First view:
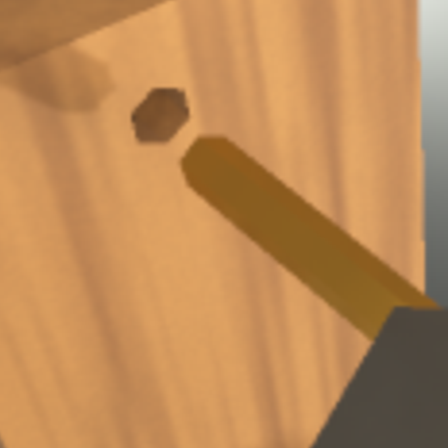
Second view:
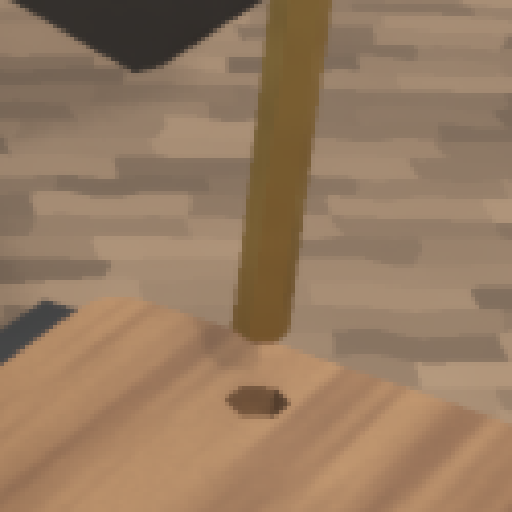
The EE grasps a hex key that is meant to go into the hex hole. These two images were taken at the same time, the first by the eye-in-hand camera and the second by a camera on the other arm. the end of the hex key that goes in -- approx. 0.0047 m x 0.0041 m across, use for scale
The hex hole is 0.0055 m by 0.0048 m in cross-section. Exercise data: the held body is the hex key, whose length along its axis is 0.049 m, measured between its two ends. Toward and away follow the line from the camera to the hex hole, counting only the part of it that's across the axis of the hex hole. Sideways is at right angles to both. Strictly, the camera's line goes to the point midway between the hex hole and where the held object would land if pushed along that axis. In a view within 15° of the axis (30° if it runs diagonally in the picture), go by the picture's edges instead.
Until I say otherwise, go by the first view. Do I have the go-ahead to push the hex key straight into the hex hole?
No. Tilt the hex key's back end 3° toward the bottom of the picture and 4° further from the camera, pivoting on its tip. Turn it 5° clockwise, as seen from its back end. Then guide it straight in.
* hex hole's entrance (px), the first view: (160, 116)
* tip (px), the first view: (203, 159)
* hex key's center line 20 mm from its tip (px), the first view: (367, 293)
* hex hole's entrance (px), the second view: (257, 401)
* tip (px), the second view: (260, 333)
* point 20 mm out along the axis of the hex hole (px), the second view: (271, 186)
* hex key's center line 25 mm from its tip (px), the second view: (295, 45)
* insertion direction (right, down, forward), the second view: [-0.05, 0.76, 0.65]
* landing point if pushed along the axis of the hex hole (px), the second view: (255, 399)
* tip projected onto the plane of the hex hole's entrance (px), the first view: (157, 115)

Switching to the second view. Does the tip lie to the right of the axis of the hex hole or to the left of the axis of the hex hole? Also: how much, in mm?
left, 0.2 mm

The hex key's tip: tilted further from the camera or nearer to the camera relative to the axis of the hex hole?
nearer

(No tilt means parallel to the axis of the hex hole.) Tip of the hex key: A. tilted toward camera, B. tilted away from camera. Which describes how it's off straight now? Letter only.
A
